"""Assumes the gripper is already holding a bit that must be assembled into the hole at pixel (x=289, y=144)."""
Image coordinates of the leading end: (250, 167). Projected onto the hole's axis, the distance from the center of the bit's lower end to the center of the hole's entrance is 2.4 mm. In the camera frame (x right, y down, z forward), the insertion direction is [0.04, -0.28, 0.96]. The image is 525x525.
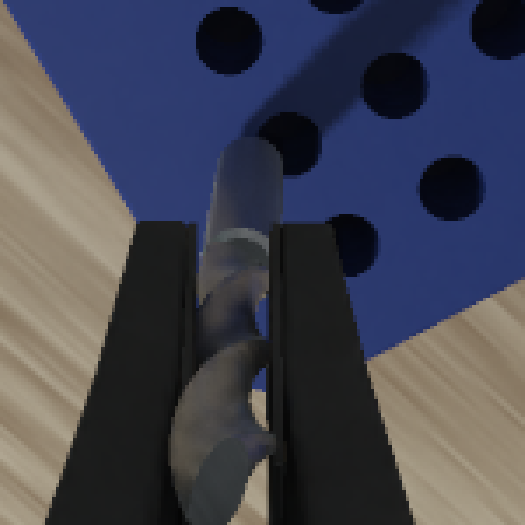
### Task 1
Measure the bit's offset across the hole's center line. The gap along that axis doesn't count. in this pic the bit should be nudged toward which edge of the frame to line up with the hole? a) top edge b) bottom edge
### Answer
a
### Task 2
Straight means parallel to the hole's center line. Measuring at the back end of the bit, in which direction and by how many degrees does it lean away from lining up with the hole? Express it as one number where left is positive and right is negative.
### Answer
+2°
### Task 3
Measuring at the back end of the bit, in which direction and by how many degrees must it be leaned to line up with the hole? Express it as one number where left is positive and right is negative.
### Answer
-2°
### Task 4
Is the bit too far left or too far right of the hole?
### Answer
left
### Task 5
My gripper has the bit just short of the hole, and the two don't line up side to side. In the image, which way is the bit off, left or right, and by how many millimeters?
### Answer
Left, 4.2 mm
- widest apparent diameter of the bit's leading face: 52 px
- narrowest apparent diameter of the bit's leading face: 51 px
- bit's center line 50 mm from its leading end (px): (236, 311)
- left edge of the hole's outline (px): (255, 144)
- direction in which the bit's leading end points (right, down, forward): [0.07, -0.28, 0.96]
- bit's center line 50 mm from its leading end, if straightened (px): (254, 308)
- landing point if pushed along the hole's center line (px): (250, 161)
